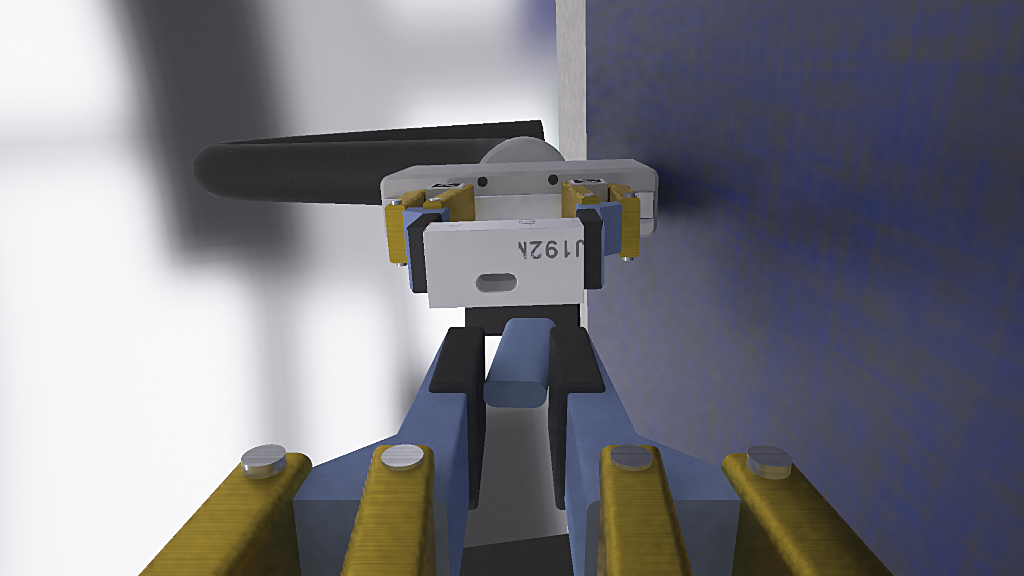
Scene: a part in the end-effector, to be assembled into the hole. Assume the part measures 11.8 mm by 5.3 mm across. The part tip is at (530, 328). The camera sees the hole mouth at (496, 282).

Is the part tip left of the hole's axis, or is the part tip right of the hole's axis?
Right

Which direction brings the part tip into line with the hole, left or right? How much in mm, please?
9.2 mm left

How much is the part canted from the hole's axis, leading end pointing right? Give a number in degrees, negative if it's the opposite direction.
6.3

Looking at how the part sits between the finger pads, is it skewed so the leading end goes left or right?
Right

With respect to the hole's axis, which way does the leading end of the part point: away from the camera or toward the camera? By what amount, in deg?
1.3 degrees toward

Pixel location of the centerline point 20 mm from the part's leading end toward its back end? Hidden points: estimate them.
(521, 363)

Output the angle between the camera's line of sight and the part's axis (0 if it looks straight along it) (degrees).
21.4

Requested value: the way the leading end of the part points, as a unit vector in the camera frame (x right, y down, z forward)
[0.11, -0.30, 0.95]

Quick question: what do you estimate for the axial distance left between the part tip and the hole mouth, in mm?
40.1

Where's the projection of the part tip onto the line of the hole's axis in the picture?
(491, 328)

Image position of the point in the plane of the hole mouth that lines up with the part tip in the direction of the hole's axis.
(527, 283)
